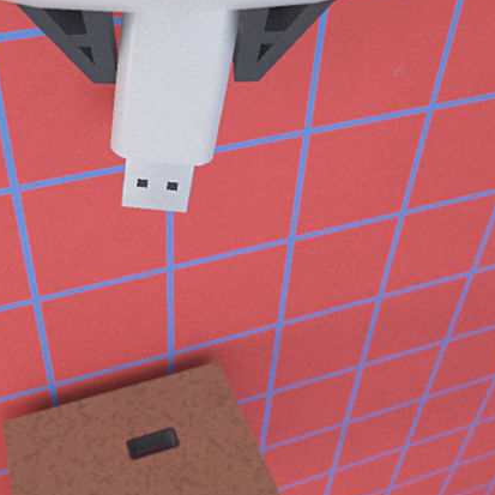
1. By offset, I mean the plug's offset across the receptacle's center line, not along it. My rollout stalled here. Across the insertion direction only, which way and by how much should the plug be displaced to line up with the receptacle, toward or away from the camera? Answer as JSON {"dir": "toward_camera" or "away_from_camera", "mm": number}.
{"dir": "away_from_camera", "mm": 3}
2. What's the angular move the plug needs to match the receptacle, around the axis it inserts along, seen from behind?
18 degrees counterclockwise
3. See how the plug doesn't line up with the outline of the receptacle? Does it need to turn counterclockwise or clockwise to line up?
counterclockwise
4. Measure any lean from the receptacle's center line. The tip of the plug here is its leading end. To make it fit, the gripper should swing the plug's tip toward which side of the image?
Right
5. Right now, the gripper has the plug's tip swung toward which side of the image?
Left
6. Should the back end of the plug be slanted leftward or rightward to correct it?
It should be slanted leftward.
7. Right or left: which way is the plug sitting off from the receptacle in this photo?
right
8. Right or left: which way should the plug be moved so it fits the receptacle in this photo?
left
